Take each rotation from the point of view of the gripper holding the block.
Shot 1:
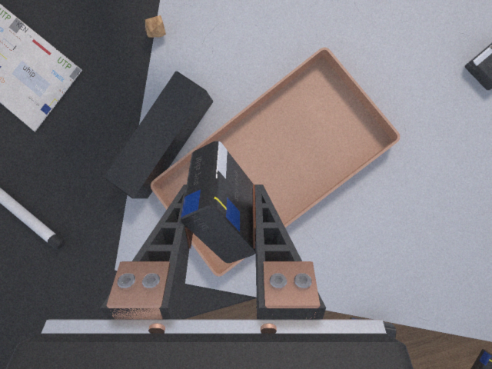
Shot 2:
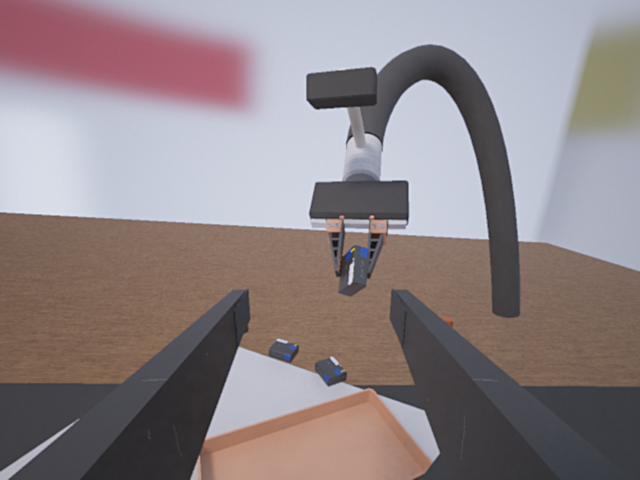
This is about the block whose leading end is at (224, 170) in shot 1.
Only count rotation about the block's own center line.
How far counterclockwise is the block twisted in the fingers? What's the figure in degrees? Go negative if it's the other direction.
30
